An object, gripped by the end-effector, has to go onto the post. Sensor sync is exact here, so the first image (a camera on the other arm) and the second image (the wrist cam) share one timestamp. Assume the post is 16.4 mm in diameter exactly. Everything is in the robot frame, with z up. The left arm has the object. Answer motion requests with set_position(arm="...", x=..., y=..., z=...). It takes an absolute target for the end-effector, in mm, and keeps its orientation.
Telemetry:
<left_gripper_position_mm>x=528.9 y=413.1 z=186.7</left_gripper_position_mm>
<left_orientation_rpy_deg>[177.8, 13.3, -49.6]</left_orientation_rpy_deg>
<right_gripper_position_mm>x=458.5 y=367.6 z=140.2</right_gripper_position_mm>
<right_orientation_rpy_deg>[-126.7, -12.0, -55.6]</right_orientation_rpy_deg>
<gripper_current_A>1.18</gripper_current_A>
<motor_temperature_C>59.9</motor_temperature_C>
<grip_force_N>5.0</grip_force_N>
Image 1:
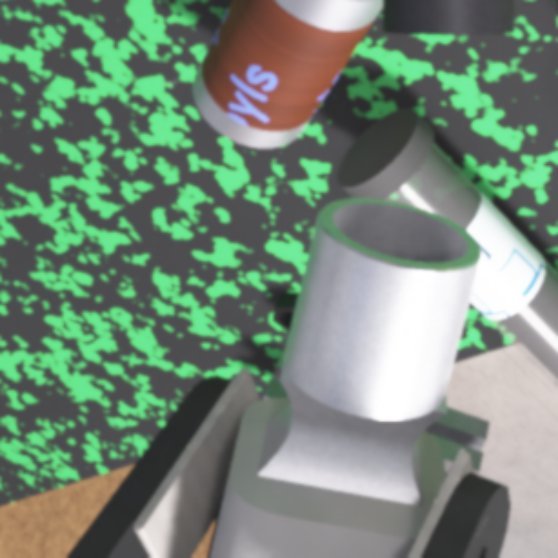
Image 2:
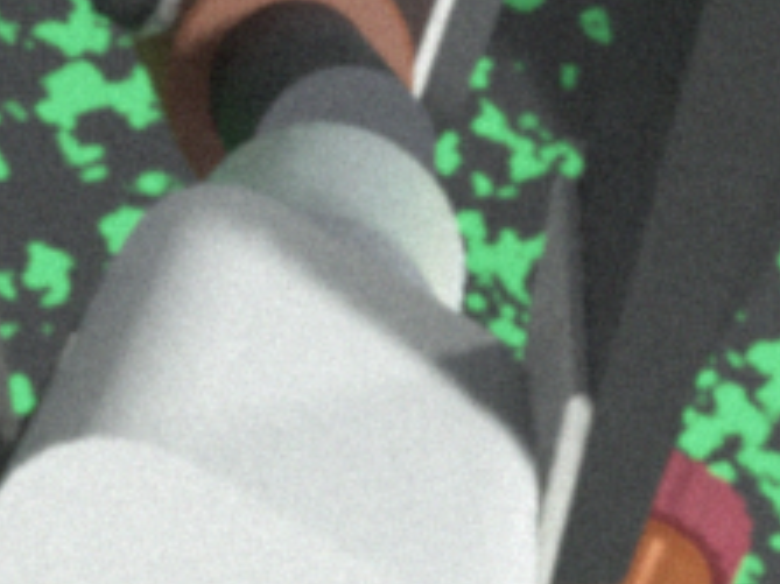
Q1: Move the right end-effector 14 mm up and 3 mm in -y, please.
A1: set_position(arm="right", x=458.5, y=364.6, z=154.2)
